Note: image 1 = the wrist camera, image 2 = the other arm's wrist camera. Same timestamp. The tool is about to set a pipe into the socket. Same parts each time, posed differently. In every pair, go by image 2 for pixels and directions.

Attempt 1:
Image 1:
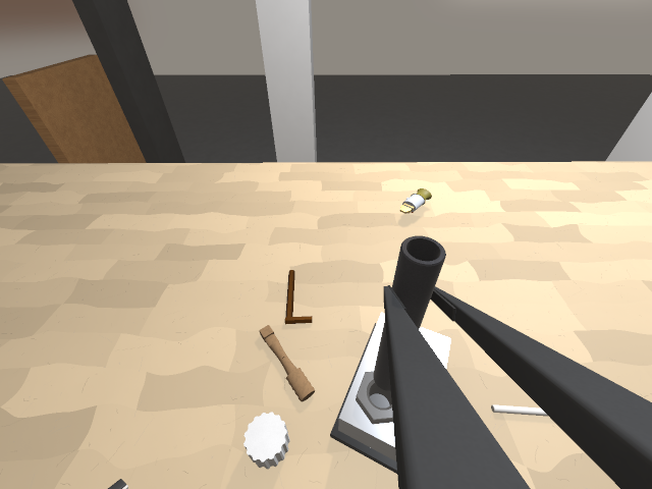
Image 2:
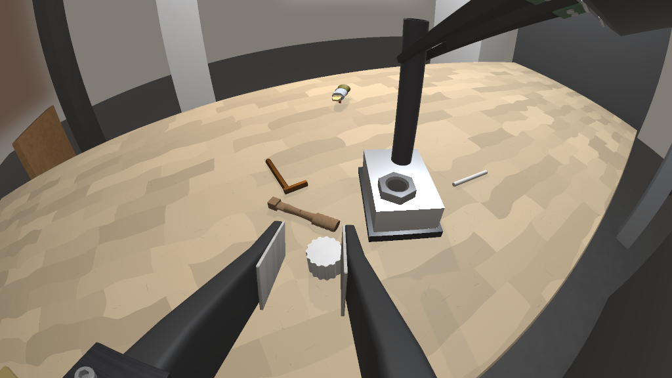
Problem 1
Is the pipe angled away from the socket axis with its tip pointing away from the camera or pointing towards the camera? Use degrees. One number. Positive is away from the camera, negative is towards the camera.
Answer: 0

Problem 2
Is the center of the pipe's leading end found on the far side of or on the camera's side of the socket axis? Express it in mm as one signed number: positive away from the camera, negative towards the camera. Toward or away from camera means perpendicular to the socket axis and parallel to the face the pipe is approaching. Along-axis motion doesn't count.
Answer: 0.0

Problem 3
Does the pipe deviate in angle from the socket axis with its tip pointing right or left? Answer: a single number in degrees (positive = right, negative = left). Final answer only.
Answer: 0
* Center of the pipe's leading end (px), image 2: (401, 159)

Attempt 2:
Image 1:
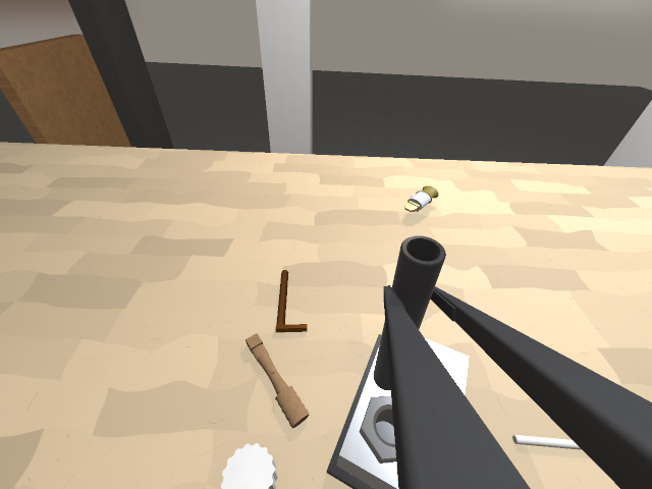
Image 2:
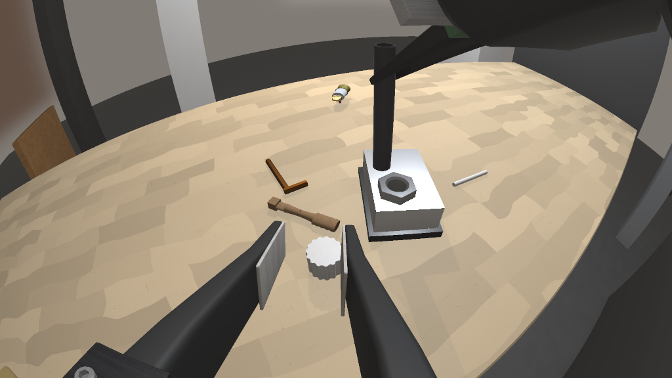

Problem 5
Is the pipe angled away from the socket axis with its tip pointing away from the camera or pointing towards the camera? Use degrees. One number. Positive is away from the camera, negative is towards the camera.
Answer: 1

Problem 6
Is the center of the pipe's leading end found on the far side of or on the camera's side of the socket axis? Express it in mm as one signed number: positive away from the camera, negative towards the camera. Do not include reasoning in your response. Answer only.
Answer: 19.6

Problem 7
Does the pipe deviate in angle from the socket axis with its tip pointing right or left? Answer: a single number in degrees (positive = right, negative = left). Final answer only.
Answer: 2
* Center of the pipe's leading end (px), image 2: (381, 165)

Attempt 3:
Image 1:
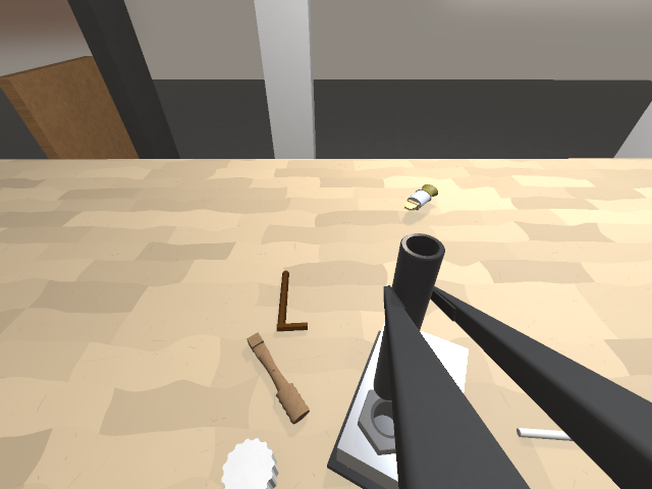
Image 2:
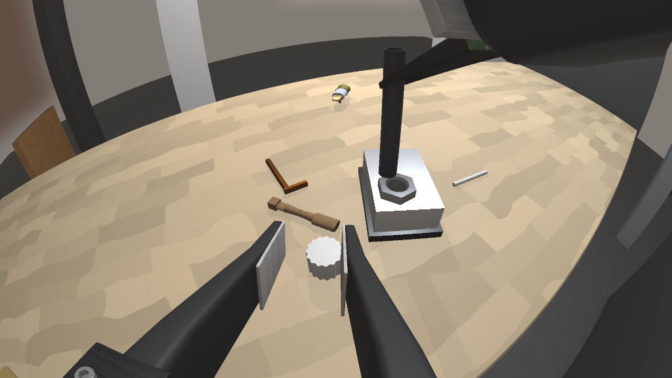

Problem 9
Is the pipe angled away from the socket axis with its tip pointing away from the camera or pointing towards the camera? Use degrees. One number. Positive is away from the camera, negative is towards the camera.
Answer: -3

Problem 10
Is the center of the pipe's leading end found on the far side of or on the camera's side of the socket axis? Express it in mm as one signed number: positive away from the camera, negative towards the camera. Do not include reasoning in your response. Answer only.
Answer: 13.2

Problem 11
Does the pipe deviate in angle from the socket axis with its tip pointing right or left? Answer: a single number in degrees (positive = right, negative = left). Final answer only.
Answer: 2
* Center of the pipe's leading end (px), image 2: (387, 172)

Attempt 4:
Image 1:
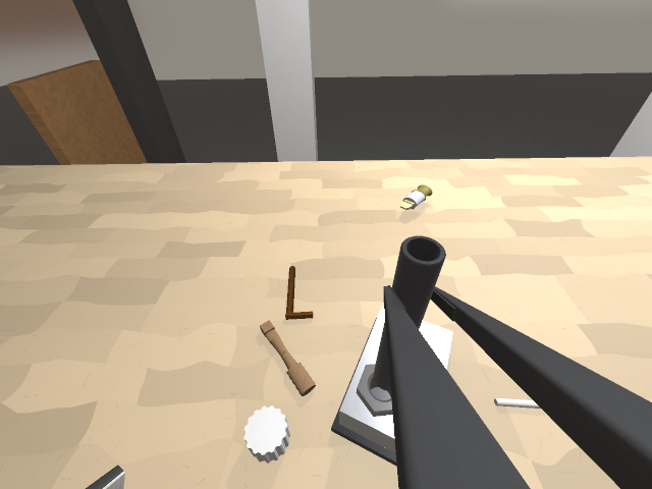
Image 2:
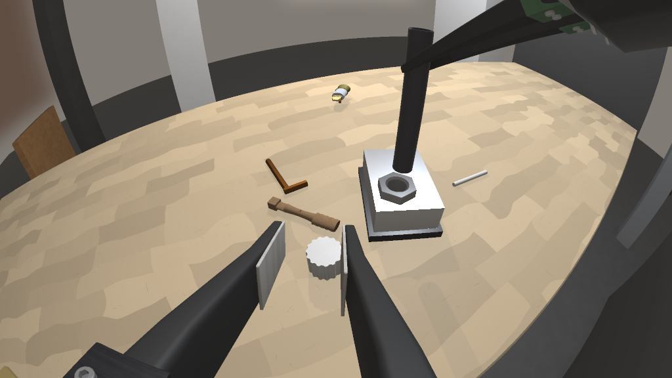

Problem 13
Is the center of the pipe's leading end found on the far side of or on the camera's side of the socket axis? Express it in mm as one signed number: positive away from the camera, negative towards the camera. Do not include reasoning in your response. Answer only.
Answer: -2.1

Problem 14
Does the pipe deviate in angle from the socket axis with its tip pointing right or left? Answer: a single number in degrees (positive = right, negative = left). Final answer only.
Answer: -1
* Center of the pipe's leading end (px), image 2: (402, 167)
